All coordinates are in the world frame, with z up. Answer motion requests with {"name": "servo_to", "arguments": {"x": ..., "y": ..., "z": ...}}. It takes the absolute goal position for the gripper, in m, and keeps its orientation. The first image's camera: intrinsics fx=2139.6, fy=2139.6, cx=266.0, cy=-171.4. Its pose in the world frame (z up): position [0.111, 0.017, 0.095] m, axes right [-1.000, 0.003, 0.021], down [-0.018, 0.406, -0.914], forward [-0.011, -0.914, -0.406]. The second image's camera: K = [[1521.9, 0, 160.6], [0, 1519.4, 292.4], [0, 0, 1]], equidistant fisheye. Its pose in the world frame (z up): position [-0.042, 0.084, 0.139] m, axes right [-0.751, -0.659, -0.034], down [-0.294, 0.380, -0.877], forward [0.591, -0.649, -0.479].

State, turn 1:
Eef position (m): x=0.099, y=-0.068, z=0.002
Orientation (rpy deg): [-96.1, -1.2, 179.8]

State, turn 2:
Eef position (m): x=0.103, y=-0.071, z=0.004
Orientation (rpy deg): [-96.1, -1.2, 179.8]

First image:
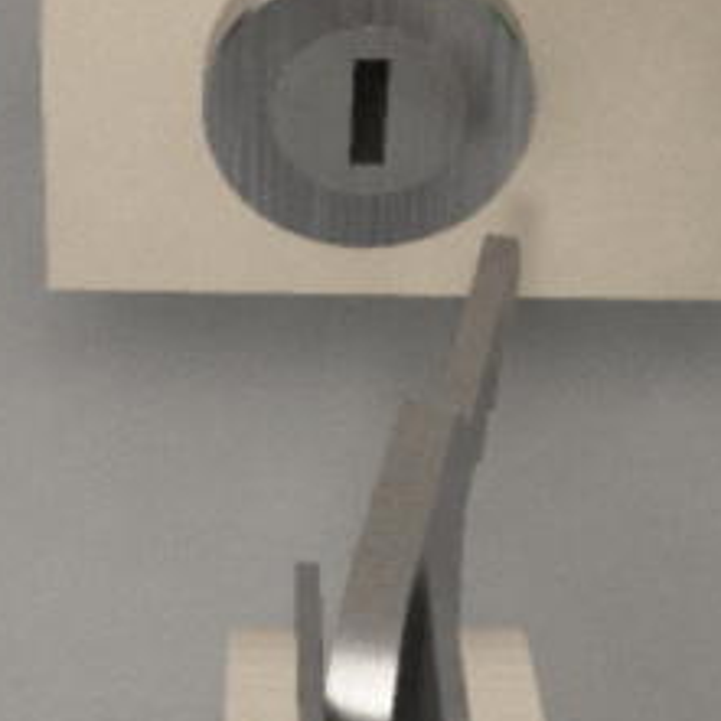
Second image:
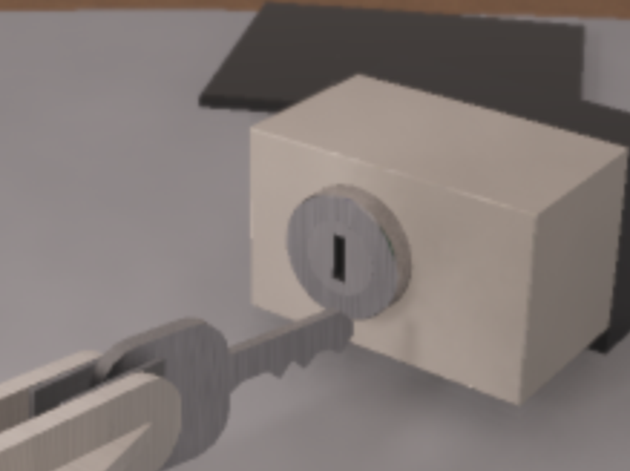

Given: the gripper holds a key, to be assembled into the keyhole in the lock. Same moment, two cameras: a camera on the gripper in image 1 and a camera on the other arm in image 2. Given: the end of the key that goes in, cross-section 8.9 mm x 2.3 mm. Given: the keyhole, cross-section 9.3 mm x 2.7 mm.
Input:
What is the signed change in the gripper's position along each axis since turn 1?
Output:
x=0.004, y=-0.003, z=0.002
